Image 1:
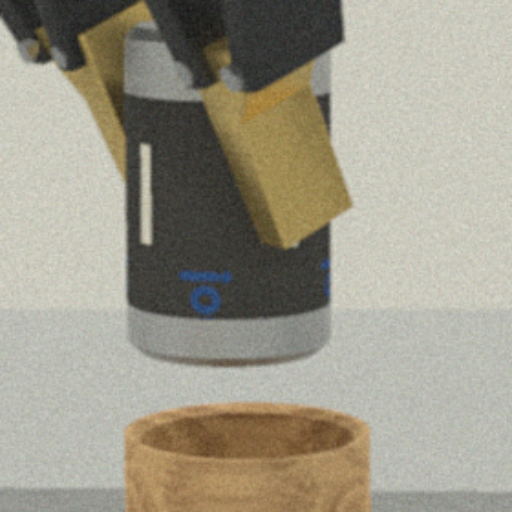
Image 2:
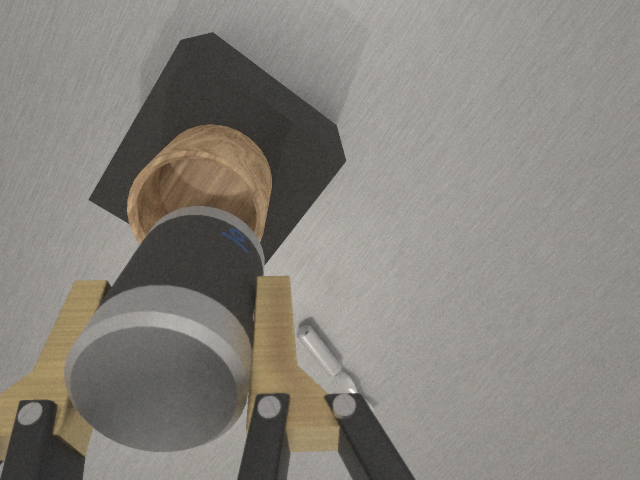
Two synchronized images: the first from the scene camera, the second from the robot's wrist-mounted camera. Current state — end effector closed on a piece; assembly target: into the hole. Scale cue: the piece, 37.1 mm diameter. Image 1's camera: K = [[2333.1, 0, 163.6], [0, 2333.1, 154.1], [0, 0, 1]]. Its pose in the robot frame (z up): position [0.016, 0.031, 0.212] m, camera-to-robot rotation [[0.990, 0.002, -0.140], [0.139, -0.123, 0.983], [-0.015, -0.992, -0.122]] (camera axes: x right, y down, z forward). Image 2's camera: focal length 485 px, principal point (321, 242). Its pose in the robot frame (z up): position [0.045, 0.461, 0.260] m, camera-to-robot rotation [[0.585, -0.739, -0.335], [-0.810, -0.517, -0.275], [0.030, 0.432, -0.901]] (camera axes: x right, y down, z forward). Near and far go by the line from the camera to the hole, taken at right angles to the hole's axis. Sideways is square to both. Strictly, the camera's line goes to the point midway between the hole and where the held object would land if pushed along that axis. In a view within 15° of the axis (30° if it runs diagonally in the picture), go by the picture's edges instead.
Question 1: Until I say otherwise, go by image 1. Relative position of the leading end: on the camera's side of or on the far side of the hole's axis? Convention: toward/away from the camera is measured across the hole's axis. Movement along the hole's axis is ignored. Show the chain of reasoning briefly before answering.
Image 1: leading end at (229, 347), hole at (247, 430)
Image 2: leading end at (205, 259), hole at (196, 217)
Let g be the gap along the axis, d the offset away from image 1's camera, and s the offset to the right in image 1
s ≈ -3.1 mm
In image 1 it looks 15.1 mm out along the axis: 0.97 g + 0.24 d = 15.1
In image 2 it looks 8.2 mm across the axis (right is positive): -1.0 d - 0.02 s = 8.2
Solving: g = 17.6 mm, d = -8.1 mm
So: Camera's side
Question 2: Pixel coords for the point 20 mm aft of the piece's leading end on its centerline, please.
(228, 238)
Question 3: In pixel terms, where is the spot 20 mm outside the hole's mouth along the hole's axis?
(245, 324)
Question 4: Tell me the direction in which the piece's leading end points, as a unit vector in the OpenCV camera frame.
[0.01, 0.99, 0.13]
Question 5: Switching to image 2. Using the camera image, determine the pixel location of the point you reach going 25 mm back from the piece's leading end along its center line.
(189, 302)
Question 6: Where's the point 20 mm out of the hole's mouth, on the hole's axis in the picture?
(183, 243)
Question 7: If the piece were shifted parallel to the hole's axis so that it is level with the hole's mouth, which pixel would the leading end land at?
(214, 235)
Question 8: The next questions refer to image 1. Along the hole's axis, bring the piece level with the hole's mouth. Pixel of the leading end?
(230, 441)
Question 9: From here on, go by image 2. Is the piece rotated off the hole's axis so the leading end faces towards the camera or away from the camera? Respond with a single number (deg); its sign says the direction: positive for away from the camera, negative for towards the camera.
0
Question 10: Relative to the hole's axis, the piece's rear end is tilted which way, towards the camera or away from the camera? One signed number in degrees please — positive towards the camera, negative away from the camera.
0
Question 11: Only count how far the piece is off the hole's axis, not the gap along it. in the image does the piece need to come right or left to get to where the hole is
left
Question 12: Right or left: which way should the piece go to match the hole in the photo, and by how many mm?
Left, 8.0 mm
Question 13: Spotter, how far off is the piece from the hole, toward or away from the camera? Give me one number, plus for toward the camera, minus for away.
-3.4 mm
